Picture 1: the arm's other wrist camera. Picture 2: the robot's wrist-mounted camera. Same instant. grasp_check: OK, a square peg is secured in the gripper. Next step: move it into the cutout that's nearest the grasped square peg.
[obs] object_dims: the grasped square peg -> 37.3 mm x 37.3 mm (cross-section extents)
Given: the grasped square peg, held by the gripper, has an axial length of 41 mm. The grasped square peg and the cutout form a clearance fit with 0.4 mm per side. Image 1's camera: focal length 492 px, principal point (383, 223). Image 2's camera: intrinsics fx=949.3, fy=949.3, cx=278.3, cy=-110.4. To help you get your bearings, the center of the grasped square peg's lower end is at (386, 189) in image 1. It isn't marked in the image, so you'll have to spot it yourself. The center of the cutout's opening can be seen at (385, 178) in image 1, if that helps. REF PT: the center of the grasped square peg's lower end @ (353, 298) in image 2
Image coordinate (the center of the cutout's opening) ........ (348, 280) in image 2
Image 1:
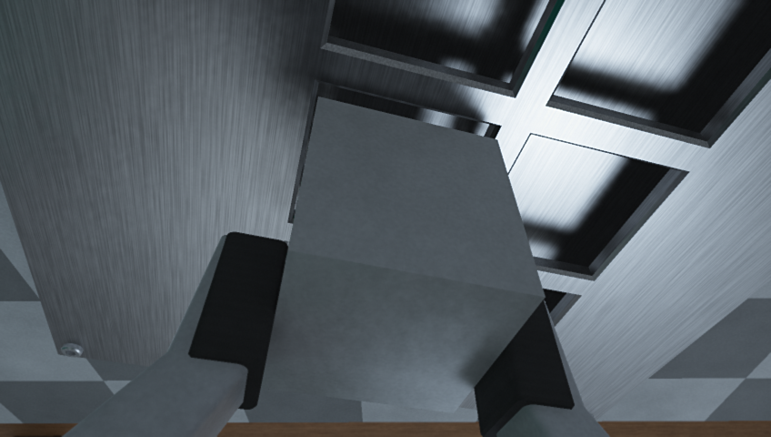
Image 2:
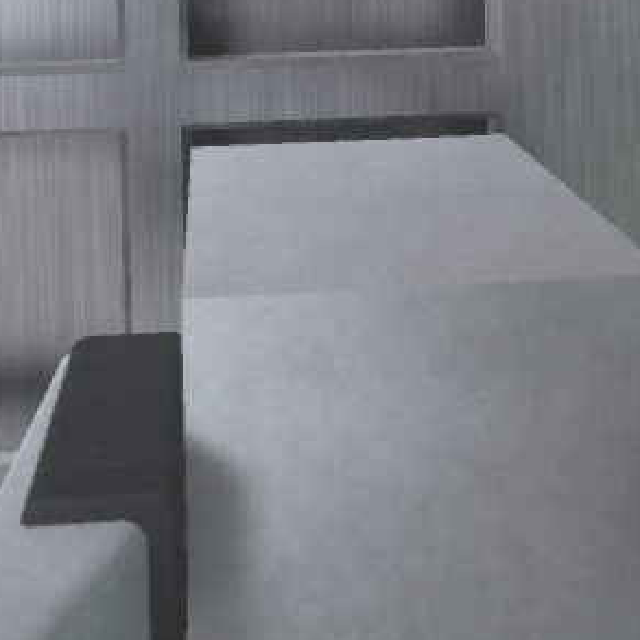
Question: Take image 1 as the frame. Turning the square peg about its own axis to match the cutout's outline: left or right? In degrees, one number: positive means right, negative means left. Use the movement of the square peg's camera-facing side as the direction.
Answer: 0

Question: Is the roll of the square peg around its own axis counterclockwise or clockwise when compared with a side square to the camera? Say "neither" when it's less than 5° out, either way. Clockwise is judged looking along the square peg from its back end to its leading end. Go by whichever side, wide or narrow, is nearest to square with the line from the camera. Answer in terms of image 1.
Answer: clockwise
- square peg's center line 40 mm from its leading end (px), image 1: (387, 343)
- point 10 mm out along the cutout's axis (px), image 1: (385, 206)
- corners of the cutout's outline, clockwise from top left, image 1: (318, 84), (495, 128), (436, 248), (291, 220)
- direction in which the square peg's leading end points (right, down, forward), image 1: [0.00, -0.68, 0.73]
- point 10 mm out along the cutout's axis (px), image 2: (361, 317)
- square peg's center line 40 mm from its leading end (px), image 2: (433, 525)
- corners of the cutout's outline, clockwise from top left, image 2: (189, 132), (496, 119), (503, 425), (196, 444)
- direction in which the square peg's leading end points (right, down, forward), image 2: [-0.07, -0.01, 1.00]
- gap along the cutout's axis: 4.4 mm
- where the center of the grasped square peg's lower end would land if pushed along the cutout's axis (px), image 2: (348, 282)
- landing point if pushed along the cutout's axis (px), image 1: (386, 177)
